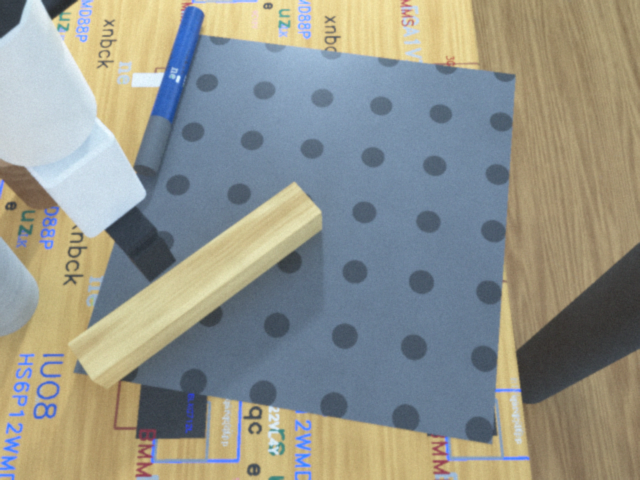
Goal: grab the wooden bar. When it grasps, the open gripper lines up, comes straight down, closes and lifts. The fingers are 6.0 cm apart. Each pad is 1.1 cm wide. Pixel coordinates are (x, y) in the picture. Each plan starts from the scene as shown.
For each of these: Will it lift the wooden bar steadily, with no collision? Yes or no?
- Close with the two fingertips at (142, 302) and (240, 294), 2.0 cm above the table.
No
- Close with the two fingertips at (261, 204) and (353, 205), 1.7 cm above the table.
No
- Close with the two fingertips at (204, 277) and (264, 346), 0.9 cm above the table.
No
